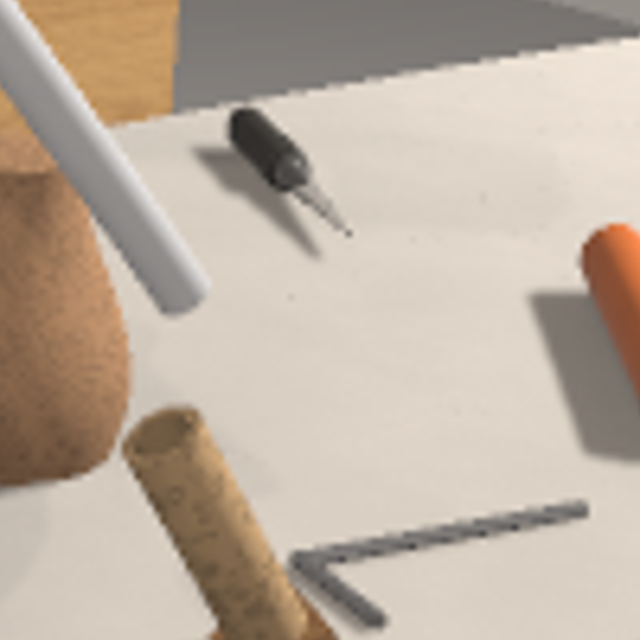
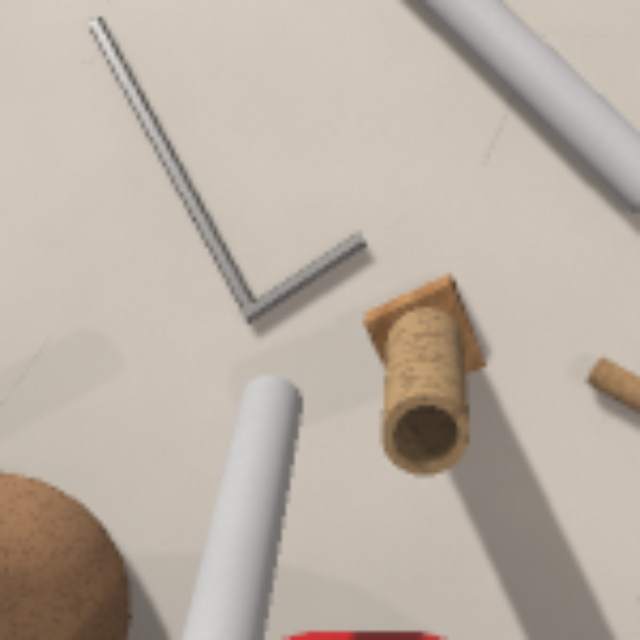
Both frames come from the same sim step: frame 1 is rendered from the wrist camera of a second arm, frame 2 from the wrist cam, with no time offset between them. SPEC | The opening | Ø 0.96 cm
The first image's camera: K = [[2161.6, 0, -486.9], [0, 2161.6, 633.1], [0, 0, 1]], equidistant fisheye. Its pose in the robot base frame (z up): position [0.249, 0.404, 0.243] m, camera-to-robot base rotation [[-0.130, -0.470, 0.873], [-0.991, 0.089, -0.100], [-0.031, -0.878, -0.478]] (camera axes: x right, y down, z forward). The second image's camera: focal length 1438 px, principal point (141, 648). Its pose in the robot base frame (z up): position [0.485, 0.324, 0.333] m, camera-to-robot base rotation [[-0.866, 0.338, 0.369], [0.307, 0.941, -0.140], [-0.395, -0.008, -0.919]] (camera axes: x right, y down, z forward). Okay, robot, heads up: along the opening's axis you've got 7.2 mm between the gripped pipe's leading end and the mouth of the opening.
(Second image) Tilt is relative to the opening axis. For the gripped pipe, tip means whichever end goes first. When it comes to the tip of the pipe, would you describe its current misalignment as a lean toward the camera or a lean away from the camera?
Toward
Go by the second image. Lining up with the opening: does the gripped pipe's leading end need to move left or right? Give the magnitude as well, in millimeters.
22.8 mm right
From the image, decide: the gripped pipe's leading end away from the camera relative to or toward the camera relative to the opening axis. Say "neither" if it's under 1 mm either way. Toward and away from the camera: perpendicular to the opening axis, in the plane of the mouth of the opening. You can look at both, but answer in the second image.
toward
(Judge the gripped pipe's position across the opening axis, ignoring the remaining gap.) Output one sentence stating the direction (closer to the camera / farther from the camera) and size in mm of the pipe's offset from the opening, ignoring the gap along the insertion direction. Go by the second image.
The pipe is 5.5 mm closer to the camera.
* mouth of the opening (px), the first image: (161, 434)
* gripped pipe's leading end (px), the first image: (185, 297)
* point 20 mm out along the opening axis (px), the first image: (102, 330)
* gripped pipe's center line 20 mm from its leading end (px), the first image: (117, 198)
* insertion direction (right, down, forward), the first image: [0.56, 0.69, 0.46]
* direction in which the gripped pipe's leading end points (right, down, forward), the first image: [0.63, 0.66, 0.40]
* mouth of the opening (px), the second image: (425, 435)
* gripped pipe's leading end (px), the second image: (271, 403)
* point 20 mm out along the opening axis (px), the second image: (425, 490)
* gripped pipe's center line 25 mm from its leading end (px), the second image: (254, 489)
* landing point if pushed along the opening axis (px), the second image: (276, 386)
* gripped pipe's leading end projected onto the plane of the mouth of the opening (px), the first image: (205, 333)
